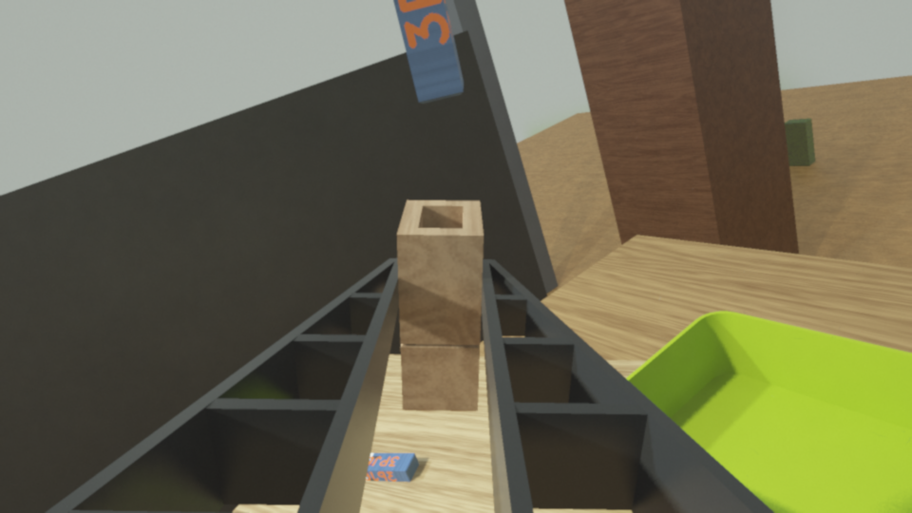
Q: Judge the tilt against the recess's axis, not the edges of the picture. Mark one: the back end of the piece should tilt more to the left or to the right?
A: right
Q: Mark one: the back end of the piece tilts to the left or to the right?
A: left
